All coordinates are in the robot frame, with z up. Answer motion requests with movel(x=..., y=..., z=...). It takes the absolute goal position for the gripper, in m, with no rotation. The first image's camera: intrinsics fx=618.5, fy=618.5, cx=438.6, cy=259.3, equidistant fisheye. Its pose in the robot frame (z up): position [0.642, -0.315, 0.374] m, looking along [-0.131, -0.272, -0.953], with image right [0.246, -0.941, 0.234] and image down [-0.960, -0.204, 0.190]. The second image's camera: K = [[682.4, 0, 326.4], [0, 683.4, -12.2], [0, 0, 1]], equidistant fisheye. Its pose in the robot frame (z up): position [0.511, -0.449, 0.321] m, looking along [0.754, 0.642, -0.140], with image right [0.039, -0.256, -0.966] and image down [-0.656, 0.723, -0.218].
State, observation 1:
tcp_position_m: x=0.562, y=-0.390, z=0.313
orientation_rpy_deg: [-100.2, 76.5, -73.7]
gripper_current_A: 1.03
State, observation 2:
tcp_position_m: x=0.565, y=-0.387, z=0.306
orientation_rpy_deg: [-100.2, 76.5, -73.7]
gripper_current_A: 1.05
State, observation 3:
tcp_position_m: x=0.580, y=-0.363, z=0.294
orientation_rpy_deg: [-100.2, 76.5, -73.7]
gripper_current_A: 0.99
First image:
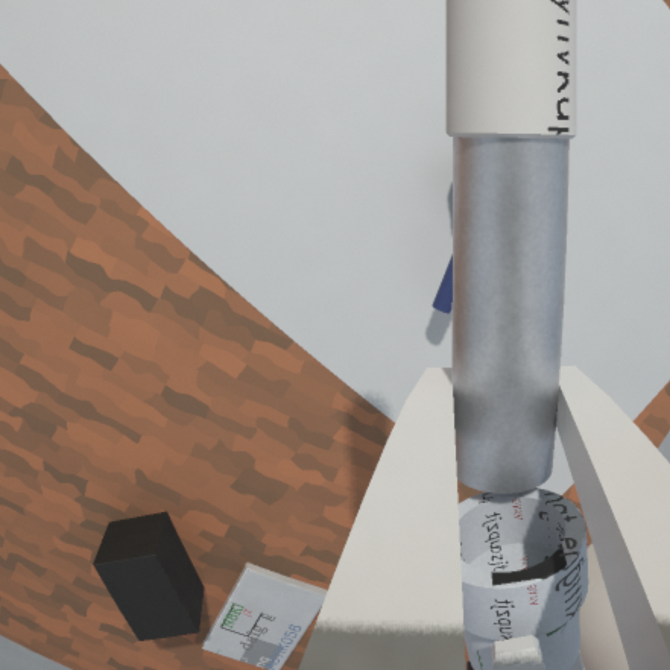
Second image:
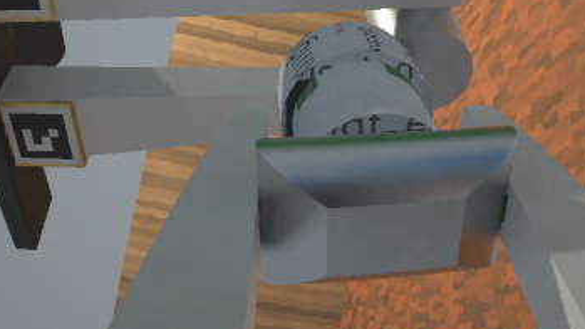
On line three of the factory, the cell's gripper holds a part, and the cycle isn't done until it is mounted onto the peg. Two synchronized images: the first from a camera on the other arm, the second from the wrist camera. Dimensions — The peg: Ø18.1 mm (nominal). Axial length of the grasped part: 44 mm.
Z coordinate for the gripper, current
0.294 m

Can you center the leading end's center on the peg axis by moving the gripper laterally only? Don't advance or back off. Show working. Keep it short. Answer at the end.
Now at x=0.580, y=-0.363, z=0.294
Move by x=0.001, y=-0.003, z=-0.014
x: 0.580 + 0.001 = 0.581
y: -0.363 - 0.003 = -0.366
z: 0.294 - 0.014 = 0.280
Answer: movel(x=0.581, y=-0.366, z=0.280)
